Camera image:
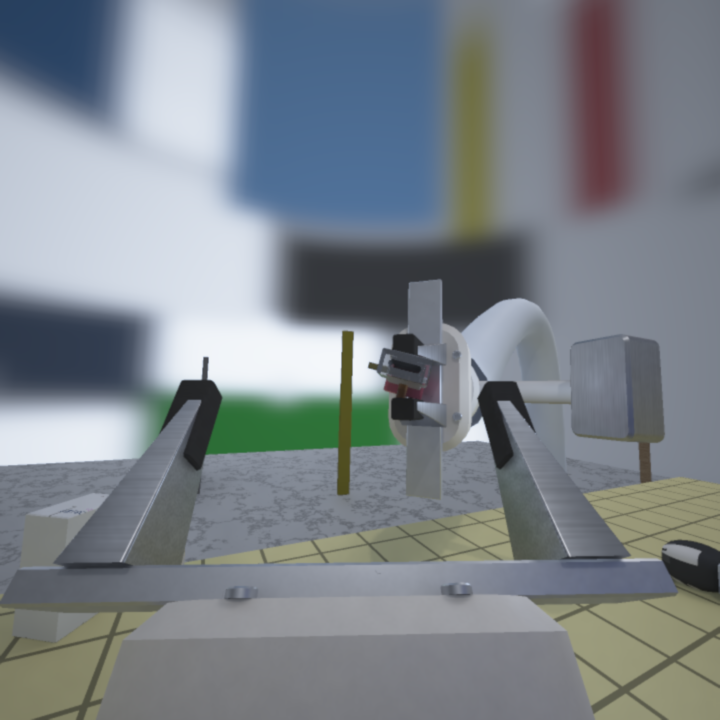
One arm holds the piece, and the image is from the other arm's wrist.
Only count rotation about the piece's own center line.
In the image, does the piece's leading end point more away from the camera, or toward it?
toward

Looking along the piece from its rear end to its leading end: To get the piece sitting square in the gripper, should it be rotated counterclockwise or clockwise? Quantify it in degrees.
clockwise, 14 degrees

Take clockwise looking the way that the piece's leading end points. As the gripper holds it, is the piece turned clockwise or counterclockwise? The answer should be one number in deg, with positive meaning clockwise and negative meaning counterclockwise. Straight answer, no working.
-14
